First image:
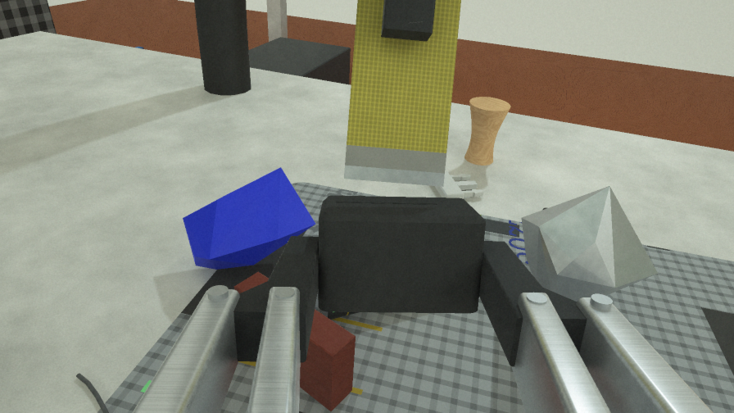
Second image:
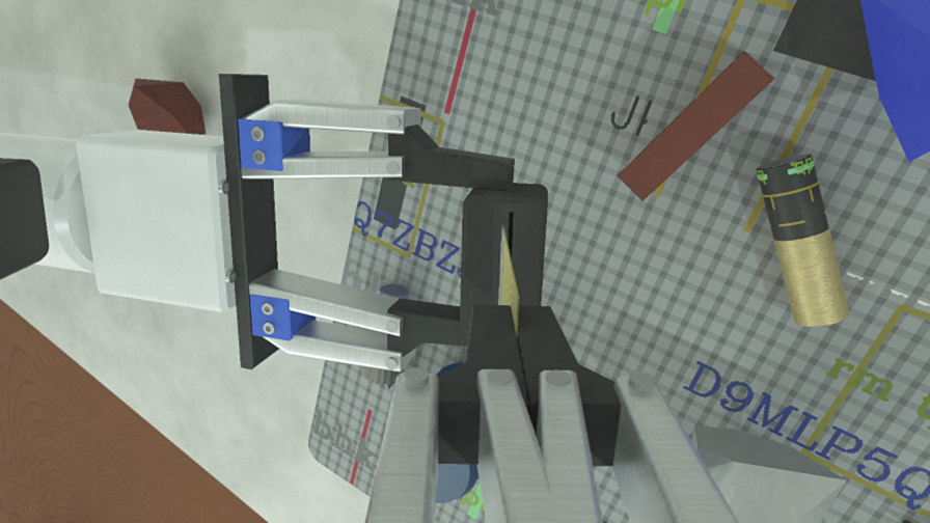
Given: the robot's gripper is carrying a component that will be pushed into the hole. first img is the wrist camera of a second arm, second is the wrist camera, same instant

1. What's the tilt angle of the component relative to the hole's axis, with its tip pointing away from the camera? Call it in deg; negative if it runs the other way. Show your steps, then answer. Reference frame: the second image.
Tip at (500, 270)
20 mm back along its center line: (504, 297)
If it were straight, that would be at (494, 292)
The difference has a component of 1.9 px away from the camera
At about 3.37 px/mm, that's 1.9 / 3.37 = 0.6 mm
Its tail end leans asin(0.6 / 20) = 2° that way, so its tip points toward the camera
So: -2
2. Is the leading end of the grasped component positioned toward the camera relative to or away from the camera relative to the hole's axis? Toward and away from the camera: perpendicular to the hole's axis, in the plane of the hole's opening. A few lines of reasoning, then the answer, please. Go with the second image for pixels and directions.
The second image: tip at (500, 270), hole at (509, 259)
The first image: tip at (393, 182), hole at (386, 202)
Let g be the gap along the axis, d the offset away from the second image's camera, and s the offset to the right in the second image
s ≈ -1.7 mm
In the second image it looks 4.1 mm out along the axis: 0.29 g + 0.96 d + 0.01 s = 4.1
In the first image it looks 6.1 mm out along the axis: 0.97 g - 0.03 d + 0.22 s = 6.1
Solving: g = 6.7 mm, d = 2.3 mm
So: Away
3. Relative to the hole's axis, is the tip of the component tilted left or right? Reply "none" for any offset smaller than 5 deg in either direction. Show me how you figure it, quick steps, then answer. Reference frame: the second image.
Tip at (500, 270)
20 mm back along its center line: (504, 297)
If it were straight, that would be at (494, 292)
The difference has a component of 11.0 px right
At about 3.6 px/mm, that's 11.0 / 3.6 = 3.1 mm
Its tail end leans asin(3.1 / 20) = 9° that way, so its tip points left
So: Left
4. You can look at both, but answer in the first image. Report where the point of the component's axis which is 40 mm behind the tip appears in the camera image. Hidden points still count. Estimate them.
(405, 45)
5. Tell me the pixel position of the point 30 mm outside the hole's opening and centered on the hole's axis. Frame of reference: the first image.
(390, 102)
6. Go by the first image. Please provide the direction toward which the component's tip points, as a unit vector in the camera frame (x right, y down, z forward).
[-0.08, 0.99, 0.09]
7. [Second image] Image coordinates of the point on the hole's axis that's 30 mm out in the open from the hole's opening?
(501, 290)
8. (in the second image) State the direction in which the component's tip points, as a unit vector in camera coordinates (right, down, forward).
[0.00, -0.35, 0.94]
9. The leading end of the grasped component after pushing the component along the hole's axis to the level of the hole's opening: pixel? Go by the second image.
(502, 264)
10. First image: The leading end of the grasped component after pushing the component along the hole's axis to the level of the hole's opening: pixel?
(392, 204)
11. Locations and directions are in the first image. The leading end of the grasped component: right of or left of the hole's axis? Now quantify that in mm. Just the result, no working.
Right, 2.1 mm
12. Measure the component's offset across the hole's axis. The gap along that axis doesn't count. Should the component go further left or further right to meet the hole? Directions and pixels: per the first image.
left
